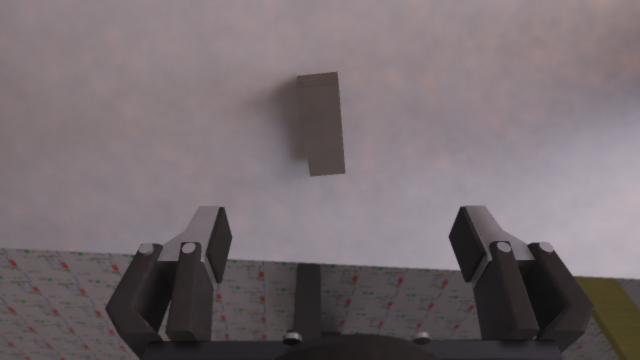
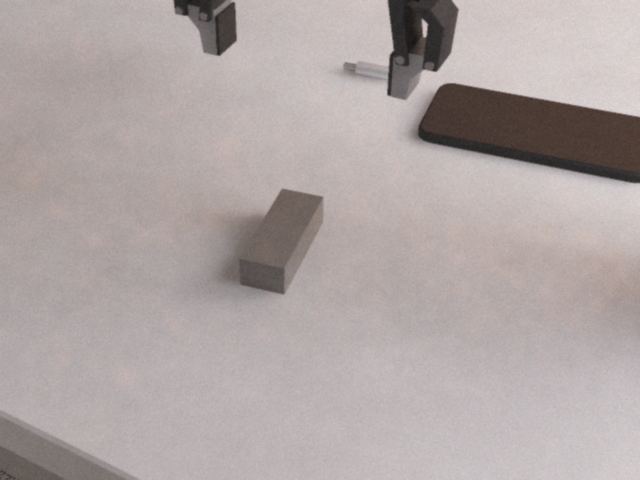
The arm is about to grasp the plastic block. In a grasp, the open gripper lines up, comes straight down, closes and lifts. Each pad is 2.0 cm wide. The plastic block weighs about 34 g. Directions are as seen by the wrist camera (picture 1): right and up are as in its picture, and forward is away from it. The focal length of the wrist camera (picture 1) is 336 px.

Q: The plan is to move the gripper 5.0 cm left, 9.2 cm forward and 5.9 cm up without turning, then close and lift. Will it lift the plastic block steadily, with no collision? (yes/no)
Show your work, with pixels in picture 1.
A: Open fingertips: (193, 121) and (331, 121)
Their height above the table: 0.7 cm
Way in: a finger hits the plastic block at (334, 118).
Answer: no
